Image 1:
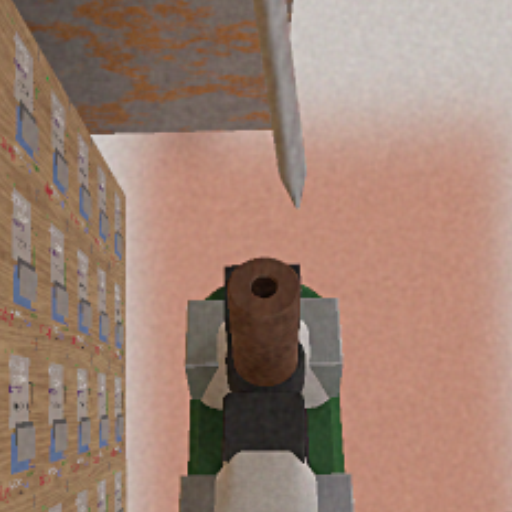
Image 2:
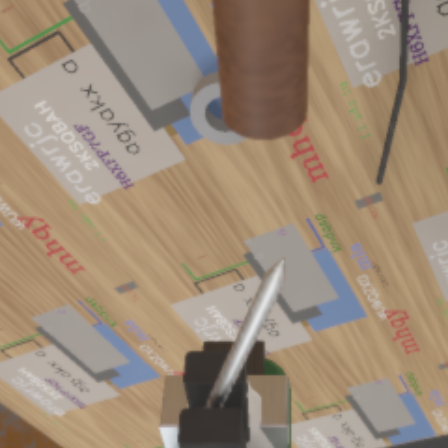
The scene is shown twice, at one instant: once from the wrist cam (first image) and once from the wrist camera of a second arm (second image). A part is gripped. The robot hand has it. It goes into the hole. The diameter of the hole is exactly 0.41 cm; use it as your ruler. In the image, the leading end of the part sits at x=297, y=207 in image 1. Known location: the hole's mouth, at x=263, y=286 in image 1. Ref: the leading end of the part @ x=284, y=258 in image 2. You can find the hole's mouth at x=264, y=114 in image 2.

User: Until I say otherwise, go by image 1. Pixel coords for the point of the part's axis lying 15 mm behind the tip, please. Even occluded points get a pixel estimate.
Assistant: x=284, y=108
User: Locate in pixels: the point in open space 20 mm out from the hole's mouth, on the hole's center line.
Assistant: x=262, y=207
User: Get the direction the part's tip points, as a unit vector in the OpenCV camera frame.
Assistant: [0.16, 0.77, 0.62]
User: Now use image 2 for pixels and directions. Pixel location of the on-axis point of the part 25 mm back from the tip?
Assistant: x=247, y=336
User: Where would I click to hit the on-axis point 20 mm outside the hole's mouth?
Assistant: x=268, y=224
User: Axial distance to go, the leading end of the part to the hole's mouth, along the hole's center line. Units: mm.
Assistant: 23 mm
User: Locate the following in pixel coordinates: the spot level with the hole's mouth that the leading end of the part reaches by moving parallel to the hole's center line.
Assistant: x=282, y=136
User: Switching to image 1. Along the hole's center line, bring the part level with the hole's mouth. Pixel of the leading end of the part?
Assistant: x=294, y=298
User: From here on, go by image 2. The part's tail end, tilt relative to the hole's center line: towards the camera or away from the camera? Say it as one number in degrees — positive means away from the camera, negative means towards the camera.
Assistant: 8
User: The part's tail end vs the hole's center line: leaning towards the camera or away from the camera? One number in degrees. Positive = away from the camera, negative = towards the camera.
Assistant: 8
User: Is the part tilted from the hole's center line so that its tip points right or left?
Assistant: Right
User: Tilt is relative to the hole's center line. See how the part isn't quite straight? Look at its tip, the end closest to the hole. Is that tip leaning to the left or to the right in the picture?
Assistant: Right
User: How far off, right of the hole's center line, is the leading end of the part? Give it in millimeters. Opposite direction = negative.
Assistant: 2
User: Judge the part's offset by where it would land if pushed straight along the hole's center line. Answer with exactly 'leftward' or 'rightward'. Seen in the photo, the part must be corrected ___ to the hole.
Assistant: leftward
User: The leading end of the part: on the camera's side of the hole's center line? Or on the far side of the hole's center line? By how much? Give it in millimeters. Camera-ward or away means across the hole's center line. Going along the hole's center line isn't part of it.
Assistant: 5 mm to the camera's side
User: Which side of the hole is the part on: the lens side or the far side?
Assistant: the lens side
